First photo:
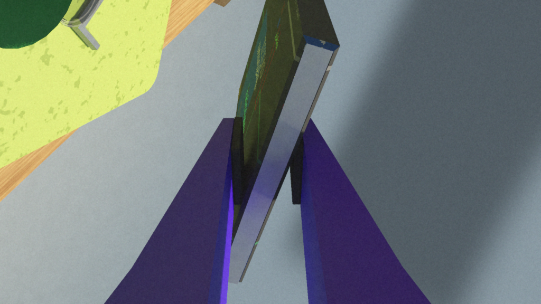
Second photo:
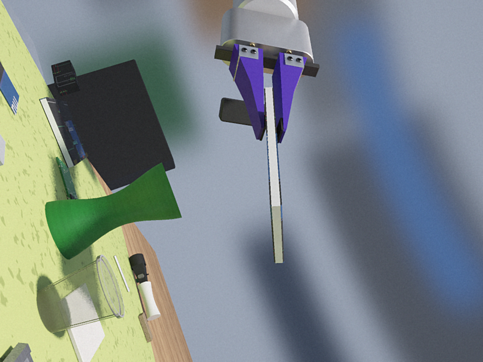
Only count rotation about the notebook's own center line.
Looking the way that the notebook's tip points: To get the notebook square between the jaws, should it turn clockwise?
No

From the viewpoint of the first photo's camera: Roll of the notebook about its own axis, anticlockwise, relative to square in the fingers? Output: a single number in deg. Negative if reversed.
-17

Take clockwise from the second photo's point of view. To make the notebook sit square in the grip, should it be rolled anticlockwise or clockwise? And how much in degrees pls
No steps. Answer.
17° clockwise
